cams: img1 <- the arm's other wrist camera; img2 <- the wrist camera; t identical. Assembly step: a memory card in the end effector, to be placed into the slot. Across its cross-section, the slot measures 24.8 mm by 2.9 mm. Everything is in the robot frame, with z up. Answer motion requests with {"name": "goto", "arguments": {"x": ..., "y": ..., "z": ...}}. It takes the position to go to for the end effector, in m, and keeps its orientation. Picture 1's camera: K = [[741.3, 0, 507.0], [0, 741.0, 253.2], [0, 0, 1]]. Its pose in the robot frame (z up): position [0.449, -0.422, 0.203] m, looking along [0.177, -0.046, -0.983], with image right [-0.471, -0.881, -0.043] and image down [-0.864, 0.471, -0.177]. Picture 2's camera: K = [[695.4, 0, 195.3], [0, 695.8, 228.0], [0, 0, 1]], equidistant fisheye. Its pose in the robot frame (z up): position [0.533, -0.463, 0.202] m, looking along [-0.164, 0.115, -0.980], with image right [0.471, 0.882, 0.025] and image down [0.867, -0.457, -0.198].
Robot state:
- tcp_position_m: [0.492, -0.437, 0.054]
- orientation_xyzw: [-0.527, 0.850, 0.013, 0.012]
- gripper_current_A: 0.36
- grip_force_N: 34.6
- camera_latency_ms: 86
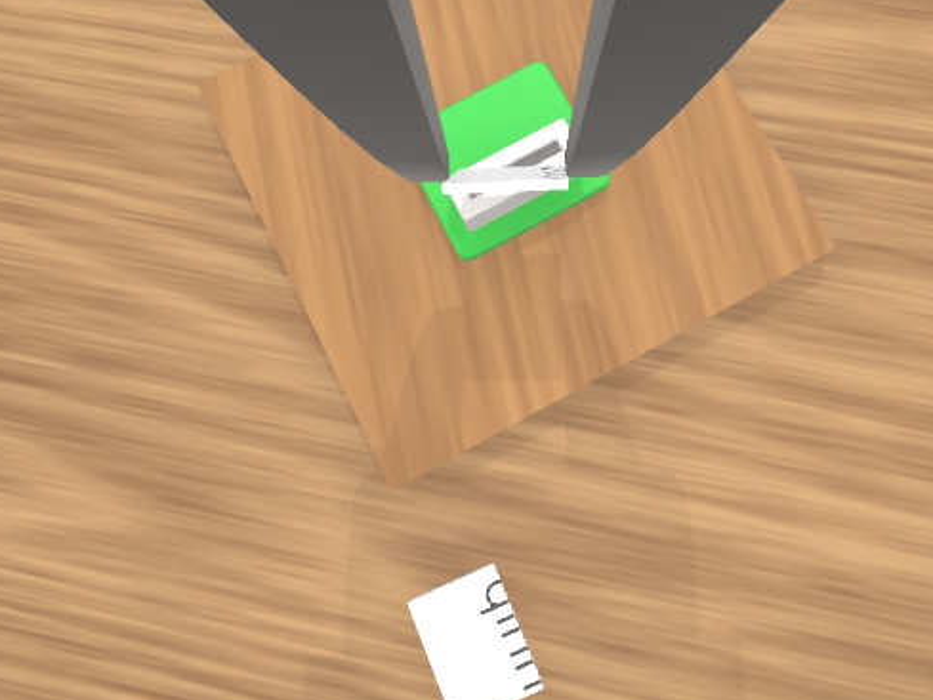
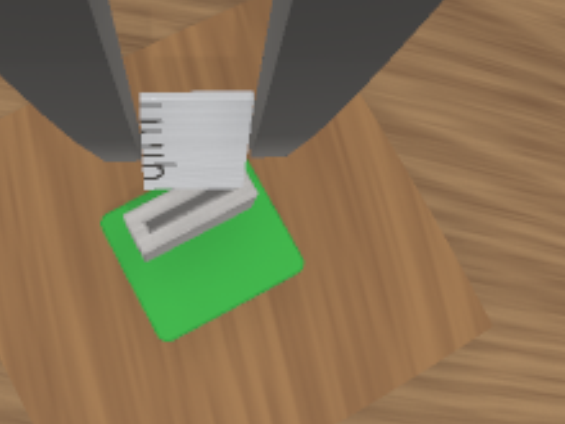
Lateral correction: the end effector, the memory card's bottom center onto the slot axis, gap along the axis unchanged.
{"name": "goto", "arguments": {"x": 0.494, "y": -0.439, "z": 0.054}}

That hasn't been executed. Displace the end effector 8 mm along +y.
{"name": "goto", "arguments": {"x": 0.492, "y": -0.429, "z": 0.054}}
